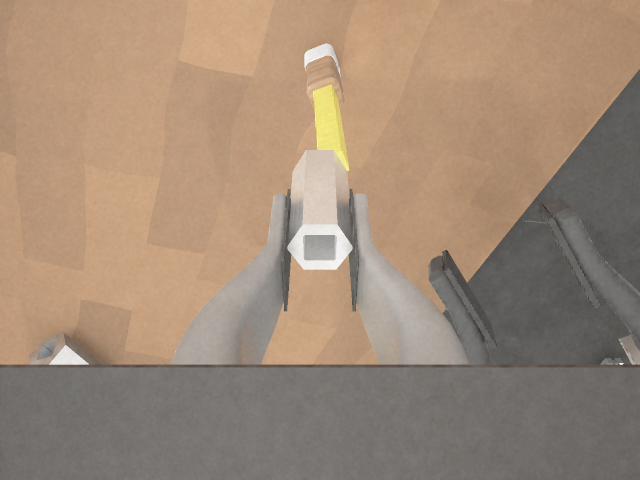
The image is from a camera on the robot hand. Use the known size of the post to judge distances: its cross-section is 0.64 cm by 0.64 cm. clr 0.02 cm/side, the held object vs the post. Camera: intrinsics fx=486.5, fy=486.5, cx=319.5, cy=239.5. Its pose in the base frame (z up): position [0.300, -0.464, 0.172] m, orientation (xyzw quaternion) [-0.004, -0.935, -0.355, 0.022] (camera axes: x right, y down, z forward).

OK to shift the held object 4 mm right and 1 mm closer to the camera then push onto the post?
No. Tilt the held object's back end 2° right and 3° farther from the camera, pivoting on its leading end. Roll it 21° counterclockwise, as seen from its back end. Then make that move, and slide it straight on.

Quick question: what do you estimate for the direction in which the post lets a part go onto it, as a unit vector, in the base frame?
[0.00, 0.00, -1.00]

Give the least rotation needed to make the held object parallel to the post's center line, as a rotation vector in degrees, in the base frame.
[-3, -3, 0]

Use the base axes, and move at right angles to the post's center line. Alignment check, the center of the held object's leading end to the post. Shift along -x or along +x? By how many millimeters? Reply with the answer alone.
4 mm -x

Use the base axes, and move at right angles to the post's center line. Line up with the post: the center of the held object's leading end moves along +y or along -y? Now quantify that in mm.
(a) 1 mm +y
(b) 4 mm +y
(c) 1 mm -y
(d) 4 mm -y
c

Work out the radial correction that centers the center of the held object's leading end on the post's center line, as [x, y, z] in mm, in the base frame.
[-3.5, -1.2, 0.0]
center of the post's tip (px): [334, 164]
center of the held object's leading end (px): [319, 170]
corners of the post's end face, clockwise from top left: [317, 158], [341, 150], [349, 170], [326, 178]
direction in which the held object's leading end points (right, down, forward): [0.00, -0.63, 0.78]
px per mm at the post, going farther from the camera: 3.4
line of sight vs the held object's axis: 31°

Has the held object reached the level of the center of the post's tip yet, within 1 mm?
yes
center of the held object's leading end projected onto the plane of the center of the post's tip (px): [319, 169]
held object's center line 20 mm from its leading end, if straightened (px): [323, 220]
